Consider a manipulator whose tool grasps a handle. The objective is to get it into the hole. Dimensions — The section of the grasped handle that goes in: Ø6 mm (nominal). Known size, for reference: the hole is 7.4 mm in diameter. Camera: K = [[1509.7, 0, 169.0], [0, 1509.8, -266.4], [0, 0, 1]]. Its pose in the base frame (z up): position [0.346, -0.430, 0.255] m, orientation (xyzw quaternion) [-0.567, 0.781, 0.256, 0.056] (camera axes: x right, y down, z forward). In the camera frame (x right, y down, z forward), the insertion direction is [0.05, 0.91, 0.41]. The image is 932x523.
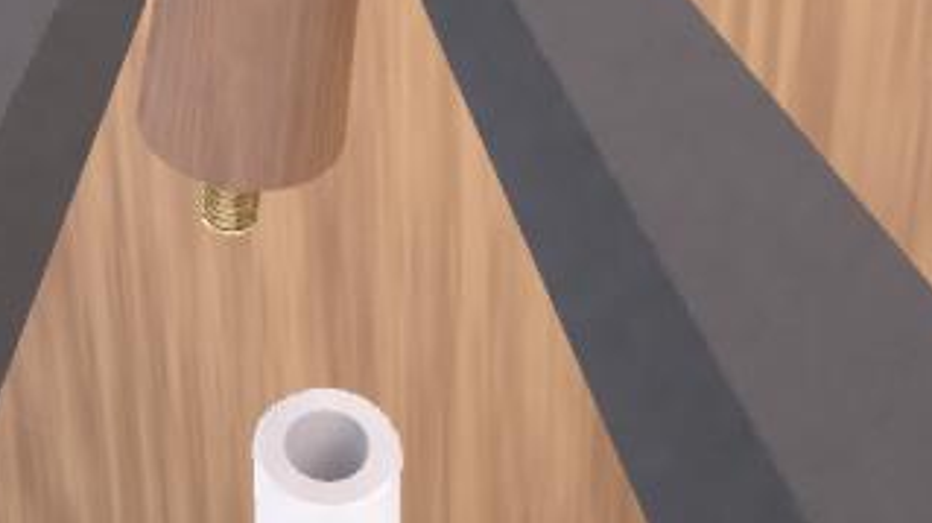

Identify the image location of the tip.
x=228, y=216

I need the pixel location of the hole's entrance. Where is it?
x=326, y=444

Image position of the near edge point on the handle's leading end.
x=228, y=236

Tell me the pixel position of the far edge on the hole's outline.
x=324, y=409

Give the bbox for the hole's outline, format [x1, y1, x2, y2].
[284, 409, 369, 481]

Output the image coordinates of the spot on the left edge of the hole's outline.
x=283, y=444

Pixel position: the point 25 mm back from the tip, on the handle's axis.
x=254, y=11

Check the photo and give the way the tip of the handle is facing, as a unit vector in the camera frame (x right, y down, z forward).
[-0.09, 0.92, 0.39]

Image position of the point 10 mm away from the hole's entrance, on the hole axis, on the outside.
x=325, y=358

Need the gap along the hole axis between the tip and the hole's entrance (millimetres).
0.5 mm

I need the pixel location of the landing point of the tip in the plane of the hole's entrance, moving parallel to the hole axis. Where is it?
x=228, y=220

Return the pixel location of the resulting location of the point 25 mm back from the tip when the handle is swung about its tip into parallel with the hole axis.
x=219, y=14

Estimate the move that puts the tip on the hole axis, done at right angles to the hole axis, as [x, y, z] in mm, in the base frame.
[-7.6, -15.6, 22.8]

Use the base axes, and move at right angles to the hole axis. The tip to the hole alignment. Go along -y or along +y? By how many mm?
-y, 15.6 mm

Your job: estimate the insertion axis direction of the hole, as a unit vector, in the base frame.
[-0.93, 0.35, -0.07]

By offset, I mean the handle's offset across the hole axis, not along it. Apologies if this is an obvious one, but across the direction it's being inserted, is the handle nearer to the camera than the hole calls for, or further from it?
further

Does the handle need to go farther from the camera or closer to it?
Closer to the camera, by 27.3 mm.

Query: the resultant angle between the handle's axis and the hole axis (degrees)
8°
